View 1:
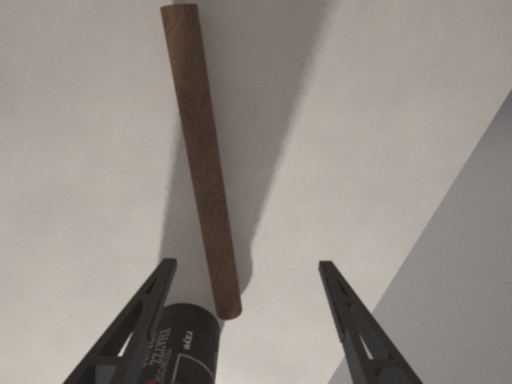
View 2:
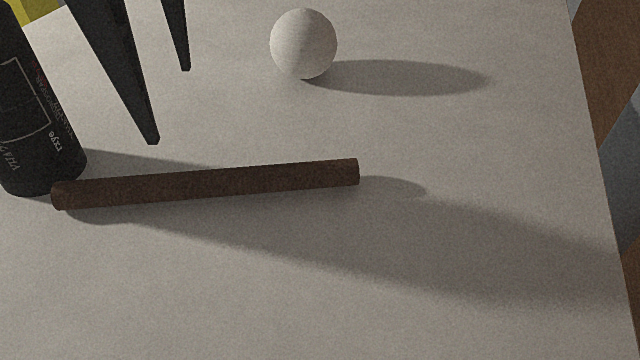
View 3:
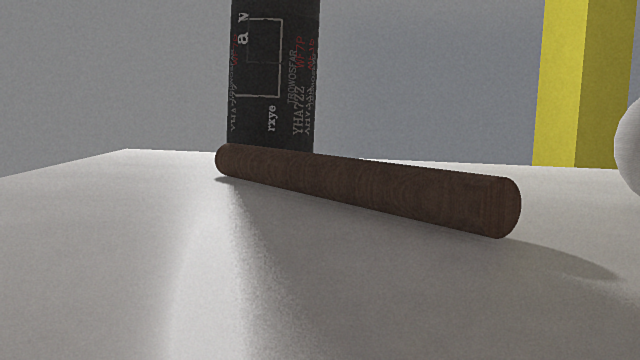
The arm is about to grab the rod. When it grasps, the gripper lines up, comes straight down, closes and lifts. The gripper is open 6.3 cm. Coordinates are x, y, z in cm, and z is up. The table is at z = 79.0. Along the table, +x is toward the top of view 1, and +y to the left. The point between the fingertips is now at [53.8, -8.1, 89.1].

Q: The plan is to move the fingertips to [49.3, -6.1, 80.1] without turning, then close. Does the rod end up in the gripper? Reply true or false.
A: true

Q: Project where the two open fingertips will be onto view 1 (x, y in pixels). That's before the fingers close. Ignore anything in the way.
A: [179, 244] and [265, 245]
